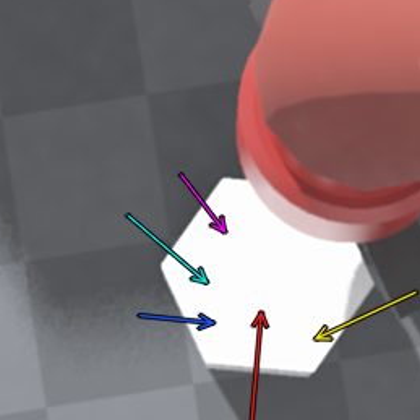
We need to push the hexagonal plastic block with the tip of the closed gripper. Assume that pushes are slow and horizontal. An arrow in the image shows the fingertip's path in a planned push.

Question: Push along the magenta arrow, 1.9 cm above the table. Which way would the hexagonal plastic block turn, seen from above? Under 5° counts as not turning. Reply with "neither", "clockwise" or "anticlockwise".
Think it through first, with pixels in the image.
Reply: The push goes from (181, 174) to (224, 231).
In the image, it goes mostly down.
The center of mass is at (266, 280).
The push's line passes through the center of mass.
Pushing down, through the center of mass, slides it with almost no turn.
Answer: neither
